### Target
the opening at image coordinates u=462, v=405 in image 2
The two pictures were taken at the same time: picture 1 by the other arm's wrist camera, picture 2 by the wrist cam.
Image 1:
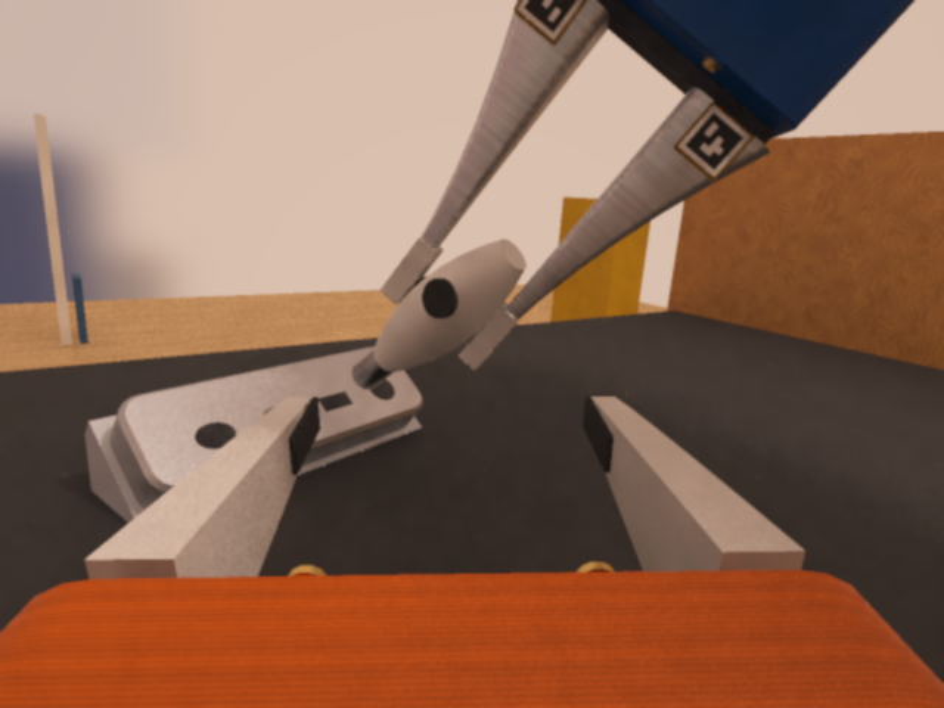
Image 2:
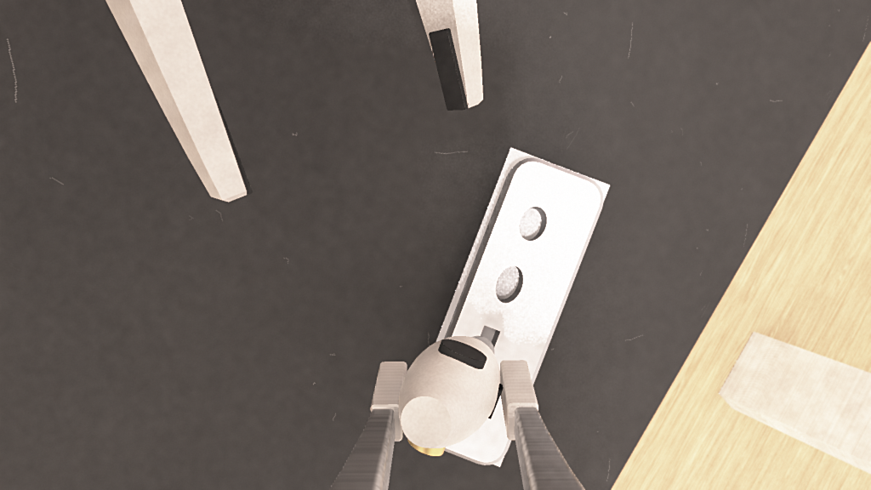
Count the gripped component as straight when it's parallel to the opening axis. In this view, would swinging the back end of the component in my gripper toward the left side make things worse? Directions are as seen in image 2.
Yes
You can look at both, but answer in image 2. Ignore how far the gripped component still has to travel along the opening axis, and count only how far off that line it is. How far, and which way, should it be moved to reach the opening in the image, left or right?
5.9 mm left
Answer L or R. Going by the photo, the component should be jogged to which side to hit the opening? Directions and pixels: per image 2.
L
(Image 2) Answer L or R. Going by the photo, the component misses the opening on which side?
R
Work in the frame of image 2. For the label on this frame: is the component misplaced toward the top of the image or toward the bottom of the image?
Top
